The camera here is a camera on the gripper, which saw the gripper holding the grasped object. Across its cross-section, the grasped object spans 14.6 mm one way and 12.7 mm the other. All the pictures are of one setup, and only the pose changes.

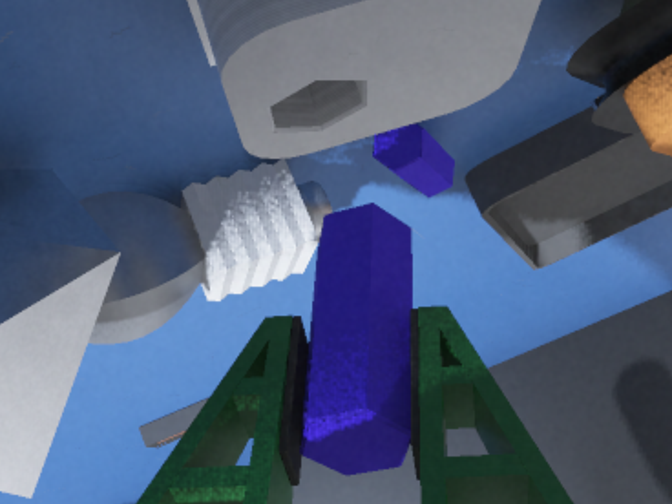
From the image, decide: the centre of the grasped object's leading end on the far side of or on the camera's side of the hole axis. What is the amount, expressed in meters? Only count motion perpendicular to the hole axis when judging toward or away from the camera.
0.005 m to the camera's side
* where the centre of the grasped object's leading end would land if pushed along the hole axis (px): x=317, y=92
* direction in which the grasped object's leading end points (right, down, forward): [0.03, -0.74, 0.67]

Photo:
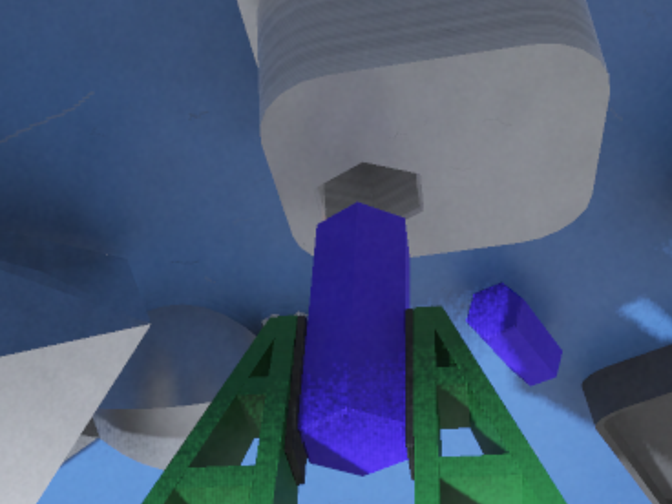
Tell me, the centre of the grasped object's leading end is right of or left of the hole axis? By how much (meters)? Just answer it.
0.001 m left
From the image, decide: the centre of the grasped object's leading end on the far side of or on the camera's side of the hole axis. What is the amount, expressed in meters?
0.001 m to the camera's side
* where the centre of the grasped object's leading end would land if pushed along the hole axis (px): x=359, y=195
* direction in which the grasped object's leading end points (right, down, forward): [0.03, -0.74, 0.67]

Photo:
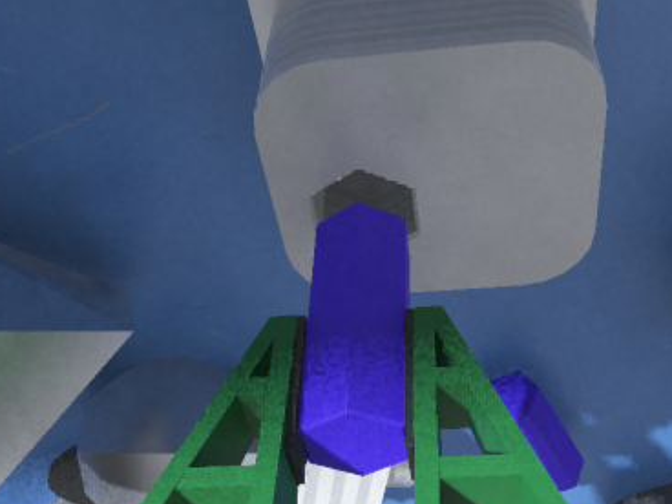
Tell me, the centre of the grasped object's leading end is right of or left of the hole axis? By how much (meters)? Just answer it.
0.000 m
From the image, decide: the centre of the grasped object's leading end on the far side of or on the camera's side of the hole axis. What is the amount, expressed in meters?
0.000 m
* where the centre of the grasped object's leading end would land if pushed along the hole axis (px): x=364, y=216
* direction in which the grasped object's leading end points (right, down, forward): [0.03, -0.74, 0.67]

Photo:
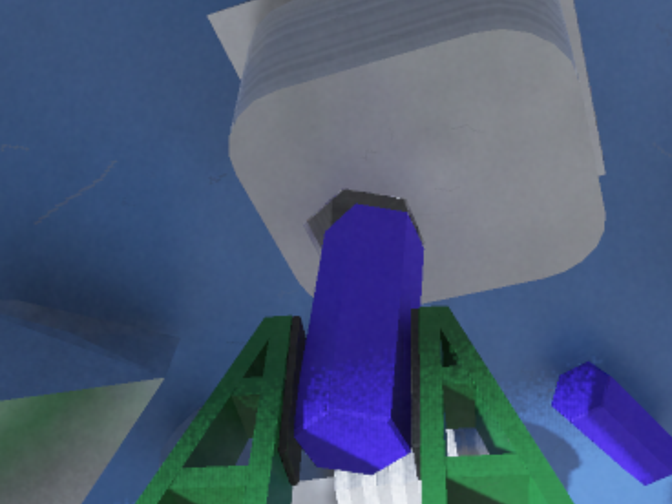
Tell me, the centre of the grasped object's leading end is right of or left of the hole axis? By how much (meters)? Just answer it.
0.002 m right
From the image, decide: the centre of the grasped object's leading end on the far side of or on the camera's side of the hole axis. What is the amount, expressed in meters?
0.001 m to the camera's side
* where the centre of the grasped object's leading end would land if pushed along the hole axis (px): x=375, y=230
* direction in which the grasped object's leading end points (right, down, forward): [0.09, -0.74, 0.67]

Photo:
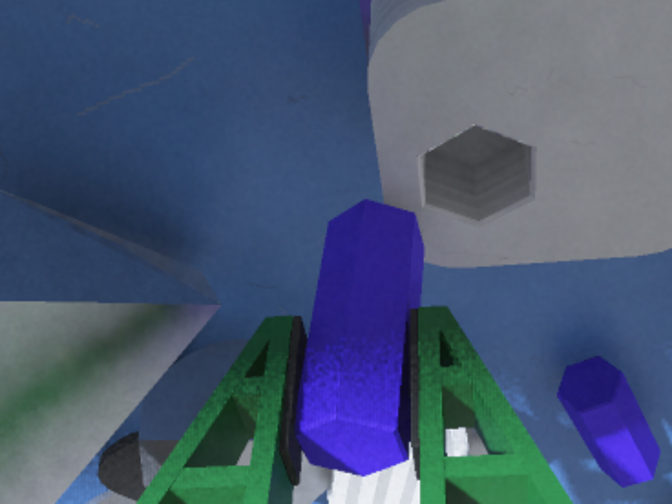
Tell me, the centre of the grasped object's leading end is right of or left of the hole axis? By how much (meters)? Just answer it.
0.014 m left
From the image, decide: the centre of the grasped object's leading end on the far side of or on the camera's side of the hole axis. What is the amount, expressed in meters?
0.008 m to the far side
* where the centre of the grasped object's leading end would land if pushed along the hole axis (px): x=377, y=227
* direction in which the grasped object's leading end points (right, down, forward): [0.10, -0.77, 0.63]

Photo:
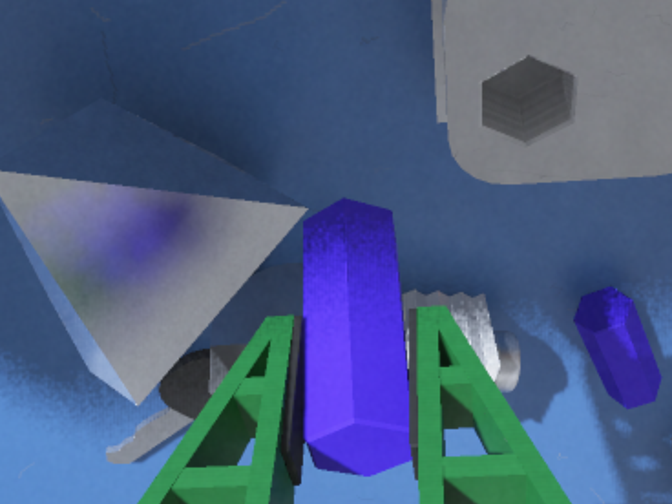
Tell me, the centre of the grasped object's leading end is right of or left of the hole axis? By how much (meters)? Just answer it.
0.028 m left
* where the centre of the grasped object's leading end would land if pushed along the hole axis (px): x=357, y=107
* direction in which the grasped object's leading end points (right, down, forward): [-0.04, -0.79, 0.61]
